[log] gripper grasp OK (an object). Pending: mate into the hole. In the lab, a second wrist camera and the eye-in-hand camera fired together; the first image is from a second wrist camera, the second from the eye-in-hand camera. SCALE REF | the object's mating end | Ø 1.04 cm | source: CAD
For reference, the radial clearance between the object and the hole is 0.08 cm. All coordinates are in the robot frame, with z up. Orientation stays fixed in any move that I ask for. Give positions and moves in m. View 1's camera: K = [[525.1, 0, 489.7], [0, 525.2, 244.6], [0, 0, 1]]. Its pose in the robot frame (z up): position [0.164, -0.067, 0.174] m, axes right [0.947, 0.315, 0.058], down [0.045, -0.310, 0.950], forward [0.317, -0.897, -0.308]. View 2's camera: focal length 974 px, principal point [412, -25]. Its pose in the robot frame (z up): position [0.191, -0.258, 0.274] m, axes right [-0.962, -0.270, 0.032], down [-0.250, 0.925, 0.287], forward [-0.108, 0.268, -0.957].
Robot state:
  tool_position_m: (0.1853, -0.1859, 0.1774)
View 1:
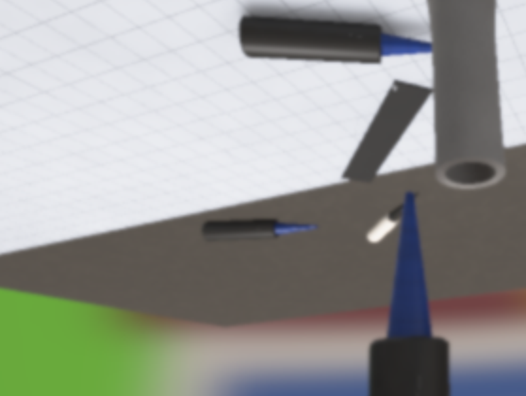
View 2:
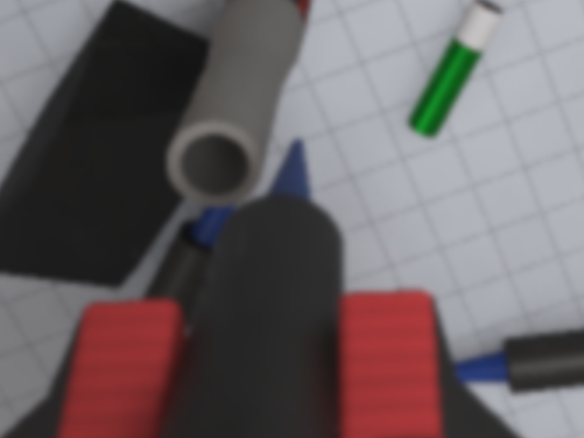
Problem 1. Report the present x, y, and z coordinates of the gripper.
(0.1853, -0.1859, 0.1774)
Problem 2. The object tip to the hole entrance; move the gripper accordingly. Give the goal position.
(0.1981, -0.1772, 0.1752)
